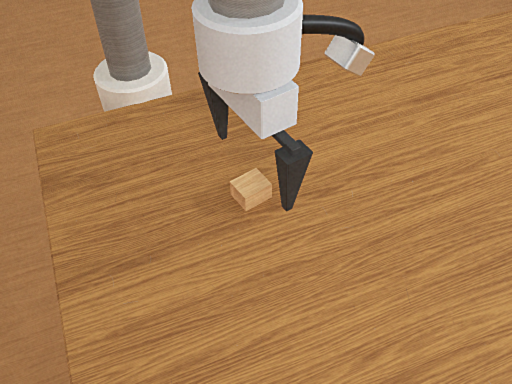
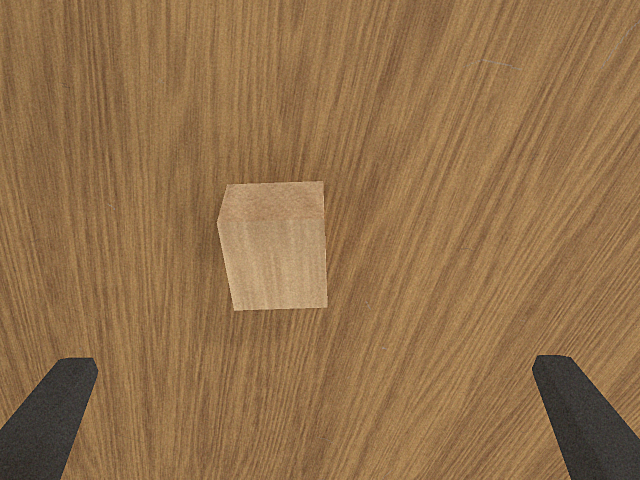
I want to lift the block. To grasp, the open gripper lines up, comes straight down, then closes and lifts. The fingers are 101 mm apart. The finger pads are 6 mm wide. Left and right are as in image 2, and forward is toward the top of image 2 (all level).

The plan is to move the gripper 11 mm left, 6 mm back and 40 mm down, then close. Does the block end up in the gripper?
Yes
